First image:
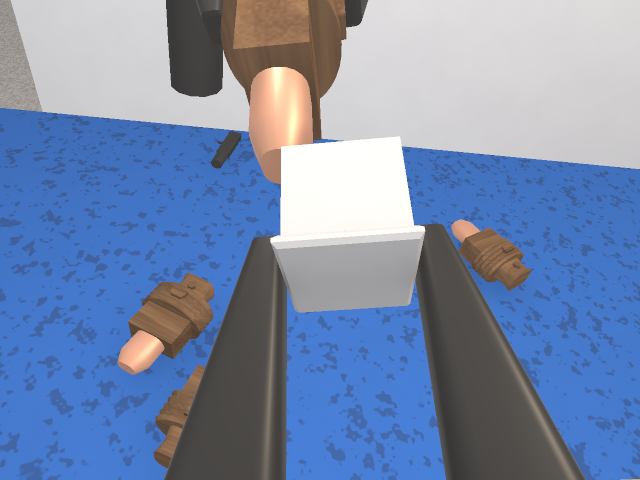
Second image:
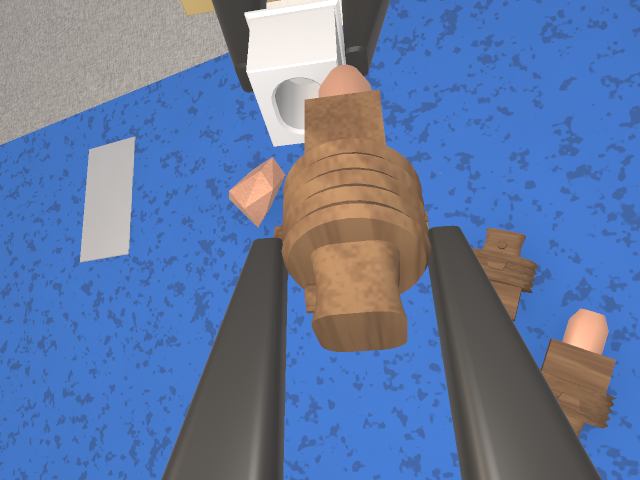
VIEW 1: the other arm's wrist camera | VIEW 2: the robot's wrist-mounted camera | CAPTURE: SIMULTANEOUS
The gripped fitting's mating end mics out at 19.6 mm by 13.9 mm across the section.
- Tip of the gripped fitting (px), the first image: (281, 167)
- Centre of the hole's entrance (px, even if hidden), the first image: (343, 184)
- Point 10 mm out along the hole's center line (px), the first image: (340, 151)
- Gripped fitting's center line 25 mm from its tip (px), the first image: (282, 88)
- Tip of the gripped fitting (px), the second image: (344, 83)
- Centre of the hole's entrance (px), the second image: (301, 107)
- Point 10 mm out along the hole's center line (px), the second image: (301, 133)
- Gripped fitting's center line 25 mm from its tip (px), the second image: (349, 154)
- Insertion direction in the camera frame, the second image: [-0.02, -0.86, 0.51]
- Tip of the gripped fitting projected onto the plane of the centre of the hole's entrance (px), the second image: (344, 81)
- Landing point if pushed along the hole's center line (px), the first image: (281, 169)
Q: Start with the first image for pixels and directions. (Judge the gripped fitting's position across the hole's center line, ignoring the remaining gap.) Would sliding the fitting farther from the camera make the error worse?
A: No
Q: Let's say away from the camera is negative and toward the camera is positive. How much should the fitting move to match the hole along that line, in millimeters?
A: -6.2 mm
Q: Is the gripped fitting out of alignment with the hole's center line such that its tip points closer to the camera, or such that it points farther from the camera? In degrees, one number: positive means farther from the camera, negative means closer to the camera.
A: 0.0
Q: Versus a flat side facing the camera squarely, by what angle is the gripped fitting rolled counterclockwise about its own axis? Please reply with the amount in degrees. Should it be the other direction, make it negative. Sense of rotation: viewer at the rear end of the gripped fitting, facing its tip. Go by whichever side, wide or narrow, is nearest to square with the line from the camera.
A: -9.4
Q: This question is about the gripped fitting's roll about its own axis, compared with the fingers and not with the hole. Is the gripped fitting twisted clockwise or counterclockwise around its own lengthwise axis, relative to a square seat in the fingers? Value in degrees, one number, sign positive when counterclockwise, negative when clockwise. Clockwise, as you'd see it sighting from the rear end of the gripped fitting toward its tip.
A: +3.4
